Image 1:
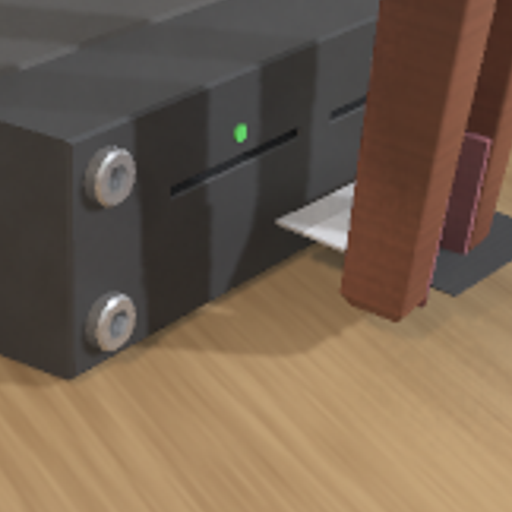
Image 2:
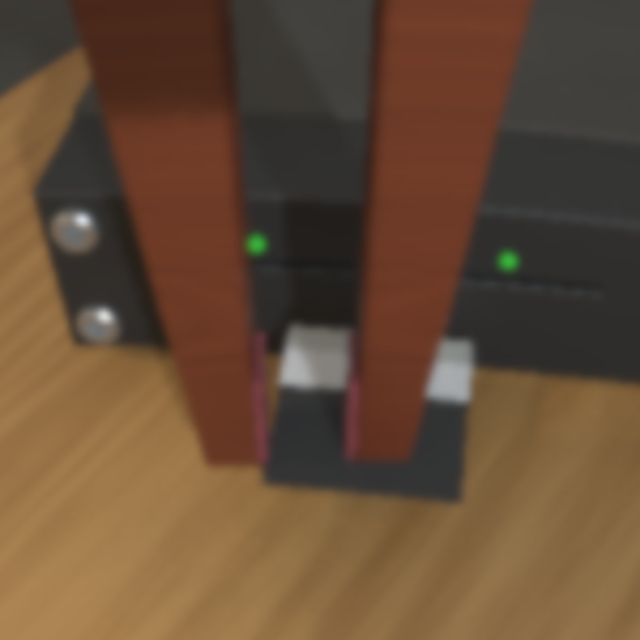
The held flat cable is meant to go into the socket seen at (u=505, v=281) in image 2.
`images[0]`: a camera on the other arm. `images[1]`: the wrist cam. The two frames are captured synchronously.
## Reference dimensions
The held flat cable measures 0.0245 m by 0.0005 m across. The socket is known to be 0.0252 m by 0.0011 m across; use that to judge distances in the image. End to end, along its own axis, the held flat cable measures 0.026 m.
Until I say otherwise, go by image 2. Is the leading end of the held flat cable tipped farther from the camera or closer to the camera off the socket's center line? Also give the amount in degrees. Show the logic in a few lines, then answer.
Leading end at (381, 335)
20 mm back along its center line: (366, 455)
If it were straight, that would be at (365, 445)
The difference has a component of 9.8 px farther from the camera
At about 5.29 px/mm, that's 9.8 / 5.29 = 1.9 mm
Its tail end leans asin(1.9 / 20) = 5° that way, so its leading end points closer to the camera
So: 5° closer

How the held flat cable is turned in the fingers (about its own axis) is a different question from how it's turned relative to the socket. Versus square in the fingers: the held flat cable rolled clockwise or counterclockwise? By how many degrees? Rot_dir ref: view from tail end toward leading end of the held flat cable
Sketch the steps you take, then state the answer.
Across its leading end, its midline runs from (294, 328) to (467, 343)
Square in the fingers, that would run from (294, 326) to (467, 344)
So it's rolled about 1° counterclockwise
So: 1° counterclockwise

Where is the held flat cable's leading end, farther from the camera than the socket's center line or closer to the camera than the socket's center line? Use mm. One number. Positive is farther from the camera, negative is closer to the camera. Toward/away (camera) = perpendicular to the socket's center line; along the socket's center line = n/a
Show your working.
Image 2: leading end at (381, 335), socket at (505, 281)
Image 1: leading end at (332, 194), socket at (385, 92)
Let g be the gap along the axis, d the offset away from image 2's camera, and s the offset to the right in image 2
s ≈ -15.8 mm
In image 2 it looks 7.6 mm out along the axis: 0.64 g + 0.77 d + 0.07 s = 7.6
In image 1 it looks 14.3 mm across the axis (down is positive): 0.93 d - 0.37 s = 14.3
Solving: g = 2.7 mm, d = 9.1 mm
So: 9.1
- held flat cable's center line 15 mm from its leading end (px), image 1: (431, 234)
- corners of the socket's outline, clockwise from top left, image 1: (332, 113), (434, 65), (434, 72), (331, 121)
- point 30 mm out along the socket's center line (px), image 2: (501, 454)
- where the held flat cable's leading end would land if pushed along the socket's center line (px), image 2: (383, 321)
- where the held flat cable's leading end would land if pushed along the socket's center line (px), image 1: (315, 189)

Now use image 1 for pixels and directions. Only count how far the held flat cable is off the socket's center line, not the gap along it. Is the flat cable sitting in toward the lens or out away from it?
in

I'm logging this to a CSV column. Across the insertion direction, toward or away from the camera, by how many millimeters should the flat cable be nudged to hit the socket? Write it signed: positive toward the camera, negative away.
-10.8
